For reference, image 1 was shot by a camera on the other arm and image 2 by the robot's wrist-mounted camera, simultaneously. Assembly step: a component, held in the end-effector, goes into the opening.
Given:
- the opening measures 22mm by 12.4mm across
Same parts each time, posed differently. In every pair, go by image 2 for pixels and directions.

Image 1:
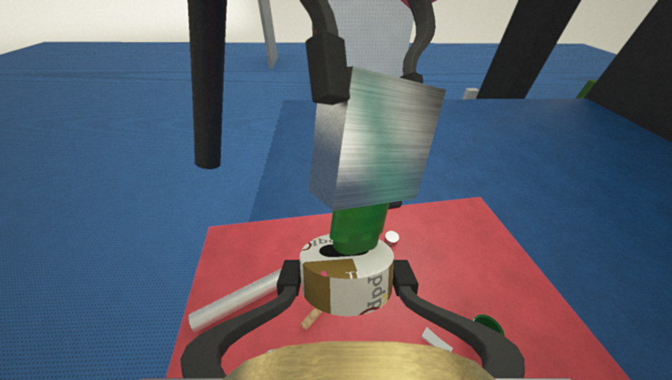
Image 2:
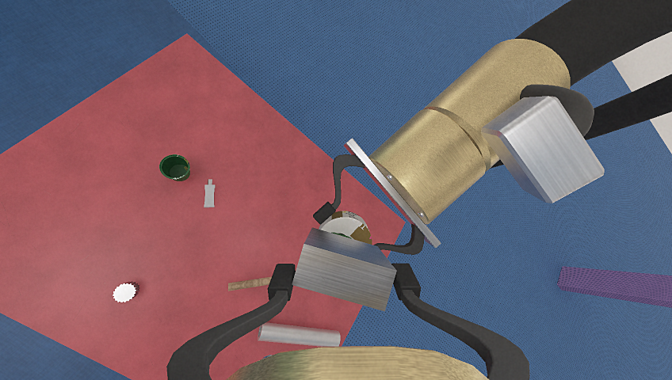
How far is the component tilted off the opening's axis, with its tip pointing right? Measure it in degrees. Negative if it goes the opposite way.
-1
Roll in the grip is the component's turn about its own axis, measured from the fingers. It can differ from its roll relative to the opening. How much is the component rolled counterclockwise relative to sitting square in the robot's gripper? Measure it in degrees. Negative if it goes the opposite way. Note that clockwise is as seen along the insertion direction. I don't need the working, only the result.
-16
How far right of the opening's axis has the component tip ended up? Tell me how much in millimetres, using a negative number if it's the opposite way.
-3.3
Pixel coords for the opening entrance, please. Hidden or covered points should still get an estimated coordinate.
(344, 245)
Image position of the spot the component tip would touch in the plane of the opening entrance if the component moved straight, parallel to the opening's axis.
(339, 241)

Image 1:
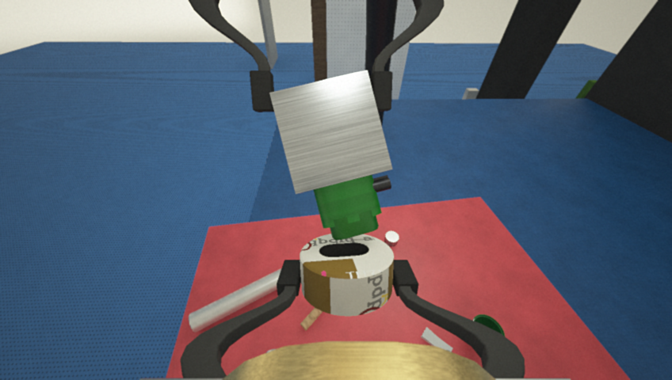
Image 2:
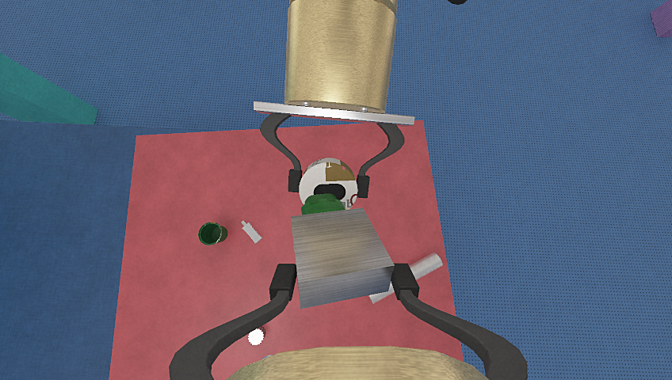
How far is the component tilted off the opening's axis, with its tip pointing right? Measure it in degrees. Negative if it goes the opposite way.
-14
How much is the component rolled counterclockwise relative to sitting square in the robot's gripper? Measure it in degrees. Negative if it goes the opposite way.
-1
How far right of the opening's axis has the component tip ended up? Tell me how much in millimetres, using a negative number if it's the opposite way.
-5.5
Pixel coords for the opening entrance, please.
(329, 192)
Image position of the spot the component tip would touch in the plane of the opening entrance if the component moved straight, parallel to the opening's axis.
(321, 198)
